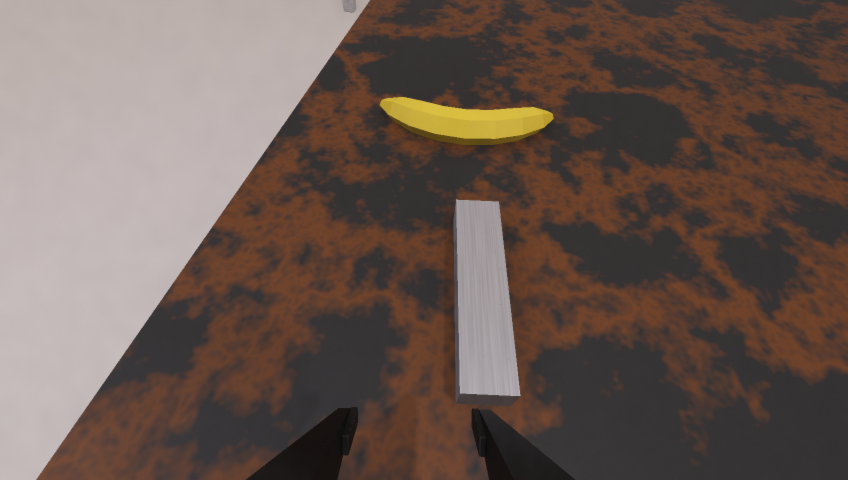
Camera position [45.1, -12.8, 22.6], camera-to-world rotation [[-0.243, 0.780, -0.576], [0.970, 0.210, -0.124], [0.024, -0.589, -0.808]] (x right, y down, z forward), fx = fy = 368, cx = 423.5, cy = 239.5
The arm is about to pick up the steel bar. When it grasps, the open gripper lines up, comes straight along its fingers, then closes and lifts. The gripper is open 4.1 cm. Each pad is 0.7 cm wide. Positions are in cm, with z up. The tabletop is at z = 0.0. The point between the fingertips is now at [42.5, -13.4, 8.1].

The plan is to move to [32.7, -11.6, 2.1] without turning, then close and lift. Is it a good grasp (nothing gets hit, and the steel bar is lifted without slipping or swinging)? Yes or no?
Yes

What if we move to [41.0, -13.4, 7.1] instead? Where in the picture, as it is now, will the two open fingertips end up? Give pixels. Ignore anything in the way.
[373, 382] and [474, 383]

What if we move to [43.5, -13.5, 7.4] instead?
[348, 448] and [461, 449]
